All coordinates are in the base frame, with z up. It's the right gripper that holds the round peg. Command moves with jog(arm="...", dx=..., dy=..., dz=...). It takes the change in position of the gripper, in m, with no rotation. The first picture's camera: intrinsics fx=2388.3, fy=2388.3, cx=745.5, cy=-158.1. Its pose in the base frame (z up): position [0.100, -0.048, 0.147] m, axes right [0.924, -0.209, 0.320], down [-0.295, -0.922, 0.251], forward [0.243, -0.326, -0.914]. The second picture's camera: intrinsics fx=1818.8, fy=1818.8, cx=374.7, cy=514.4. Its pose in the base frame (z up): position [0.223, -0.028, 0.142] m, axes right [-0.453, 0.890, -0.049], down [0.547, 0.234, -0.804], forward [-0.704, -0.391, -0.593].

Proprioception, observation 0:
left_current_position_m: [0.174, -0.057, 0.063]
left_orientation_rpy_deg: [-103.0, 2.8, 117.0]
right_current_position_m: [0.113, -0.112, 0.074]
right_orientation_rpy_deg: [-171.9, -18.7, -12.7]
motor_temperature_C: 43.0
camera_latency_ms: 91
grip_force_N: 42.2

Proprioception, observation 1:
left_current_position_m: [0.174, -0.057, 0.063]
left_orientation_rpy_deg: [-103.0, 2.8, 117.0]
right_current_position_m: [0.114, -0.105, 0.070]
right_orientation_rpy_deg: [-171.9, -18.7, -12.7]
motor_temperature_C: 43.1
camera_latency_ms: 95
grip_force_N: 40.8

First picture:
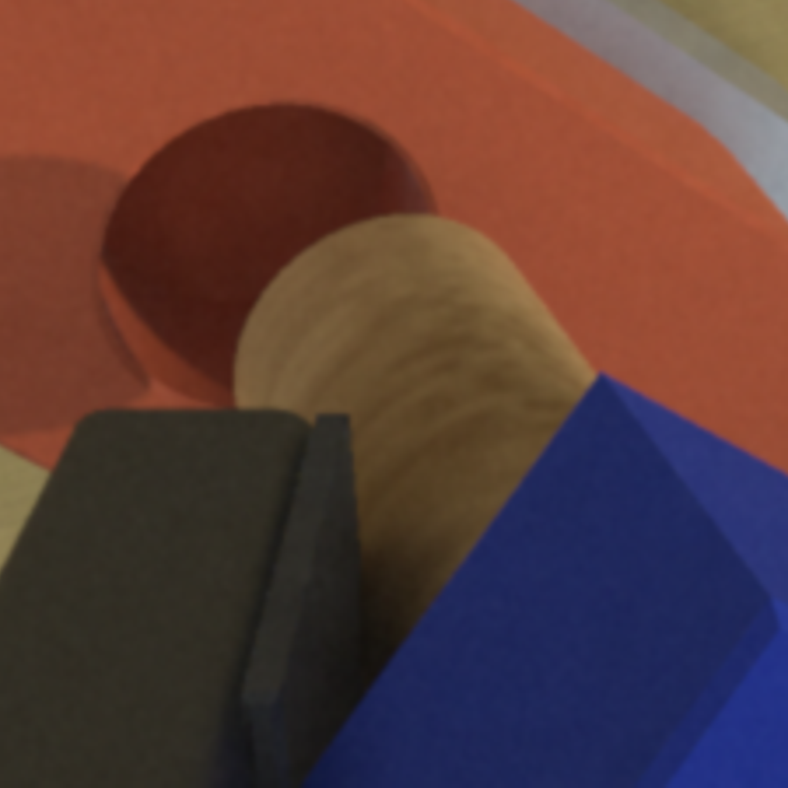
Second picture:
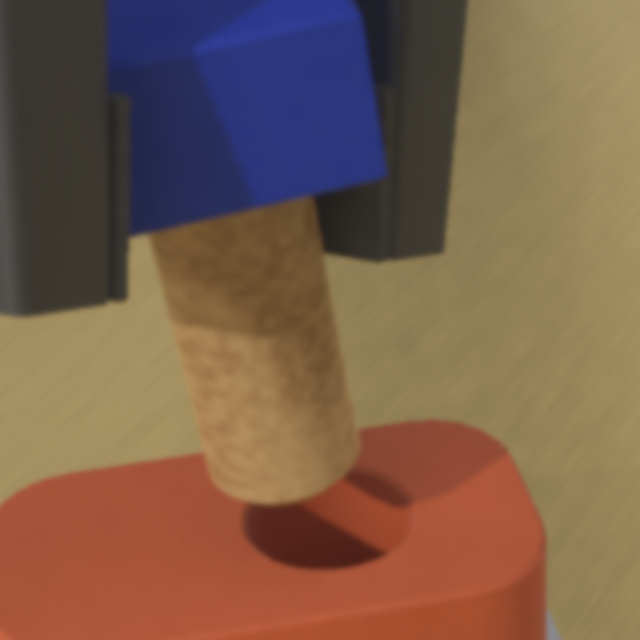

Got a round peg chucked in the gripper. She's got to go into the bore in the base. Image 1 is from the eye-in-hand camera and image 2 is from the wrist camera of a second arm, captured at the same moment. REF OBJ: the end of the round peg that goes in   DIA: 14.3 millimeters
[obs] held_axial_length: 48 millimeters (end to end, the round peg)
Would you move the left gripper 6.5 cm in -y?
jog(arm="left", dx=0.000, dy=-0.065, dz=0.000)
